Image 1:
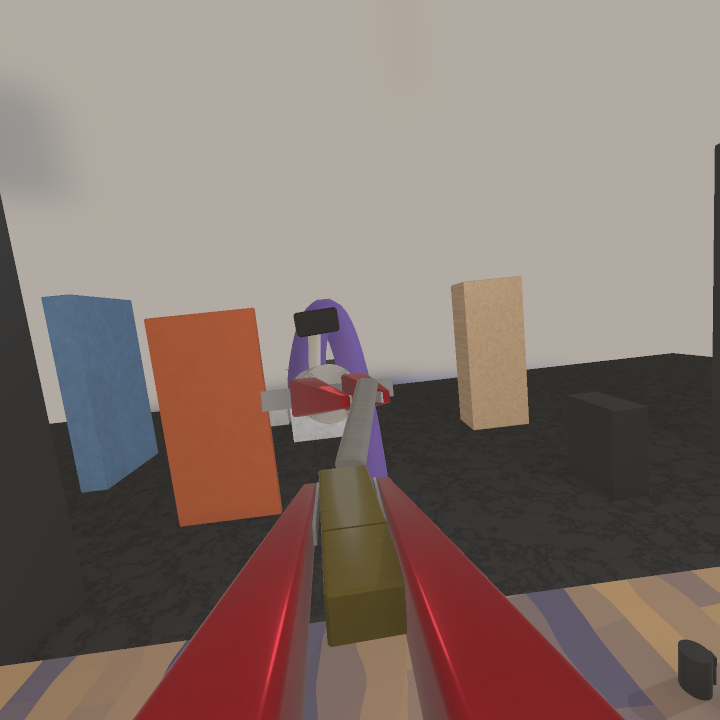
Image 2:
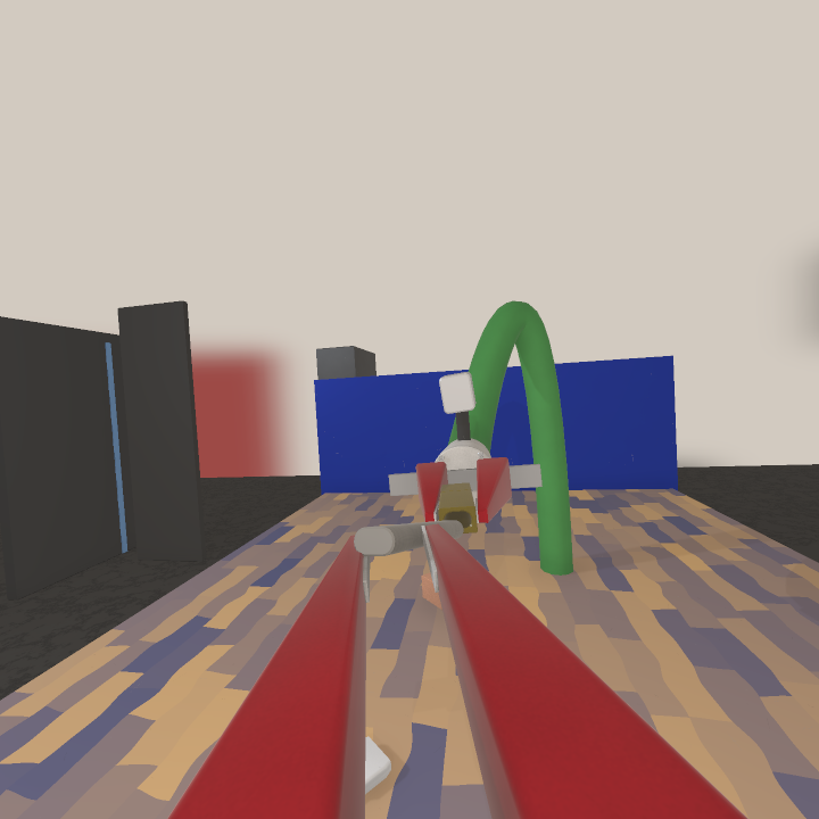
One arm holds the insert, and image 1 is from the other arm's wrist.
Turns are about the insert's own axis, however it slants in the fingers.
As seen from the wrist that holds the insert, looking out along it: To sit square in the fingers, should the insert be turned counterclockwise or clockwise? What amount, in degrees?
5.9° counterclockwise
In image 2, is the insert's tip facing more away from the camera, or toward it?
Away
